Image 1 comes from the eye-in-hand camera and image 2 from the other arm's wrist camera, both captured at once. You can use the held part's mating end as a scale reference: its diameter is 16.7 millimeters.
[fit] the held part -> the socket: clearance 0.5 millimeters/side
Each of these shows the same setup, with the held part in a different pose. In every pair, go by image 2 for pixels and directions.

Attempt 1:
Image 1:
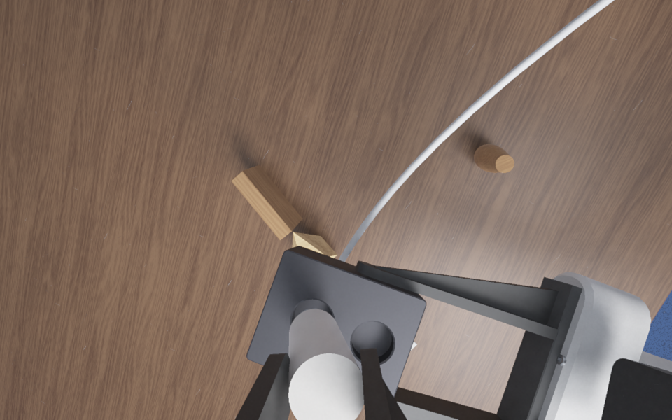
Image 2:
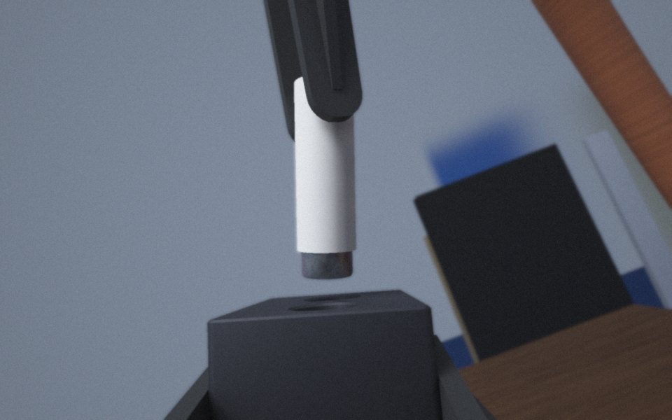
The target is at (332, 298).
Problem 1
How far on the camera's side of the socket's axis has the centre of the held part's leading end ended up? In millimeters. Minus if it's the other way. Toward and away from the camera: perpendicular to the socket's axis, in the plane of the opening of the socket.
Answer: 1
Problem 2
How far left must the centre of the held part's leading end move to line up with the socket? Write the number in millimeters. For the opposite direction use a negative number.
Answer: -1

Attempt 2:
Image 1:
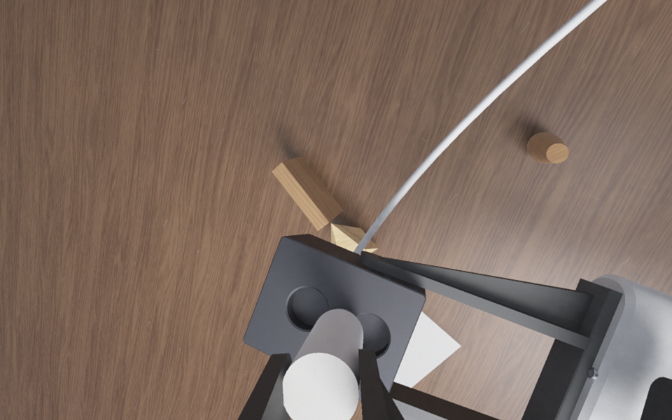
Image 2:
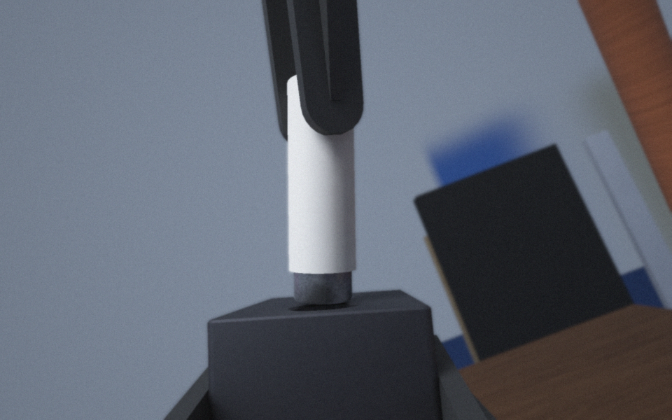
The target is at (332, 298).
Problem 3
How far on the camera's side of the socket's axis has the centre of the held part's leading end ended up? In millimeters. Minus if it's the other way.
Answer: 16
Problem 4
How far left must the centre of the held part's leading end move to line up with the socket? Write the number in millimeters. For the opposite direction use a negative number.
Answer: -3

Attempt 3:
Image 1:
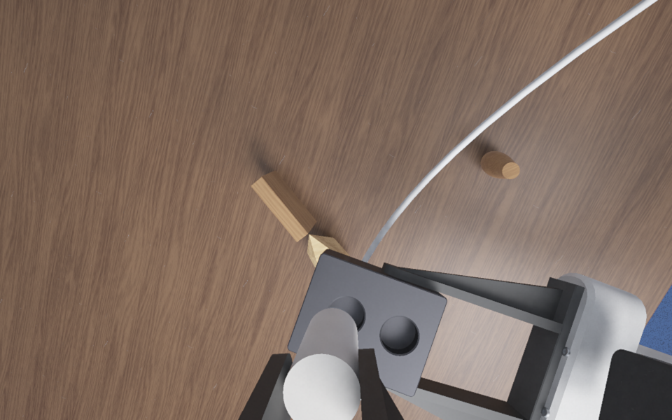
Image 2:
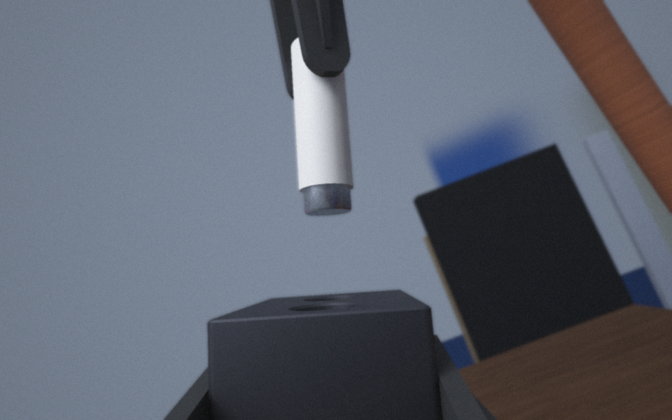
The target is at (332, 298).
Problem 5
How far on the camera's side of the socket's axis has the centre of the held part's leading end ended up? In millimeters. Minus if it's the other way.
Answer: -5
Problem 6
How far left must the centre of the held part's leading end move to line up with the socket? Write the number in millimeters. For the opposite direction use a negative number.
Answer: 1

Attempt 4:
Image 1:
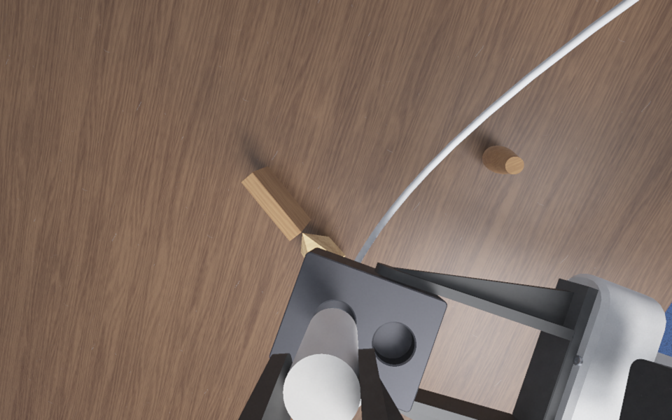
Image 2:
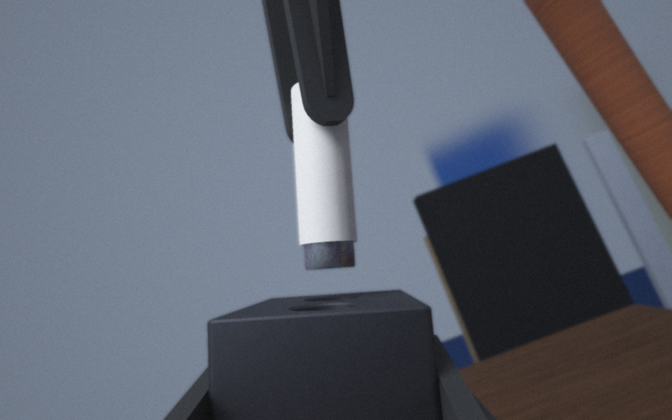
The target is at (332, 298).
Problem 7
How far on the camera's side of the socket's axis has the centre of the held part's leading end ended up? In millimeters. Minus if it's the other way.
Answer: 0
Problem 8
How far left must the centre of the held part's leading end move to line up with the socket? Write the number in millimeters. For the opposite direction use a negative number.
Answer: 0
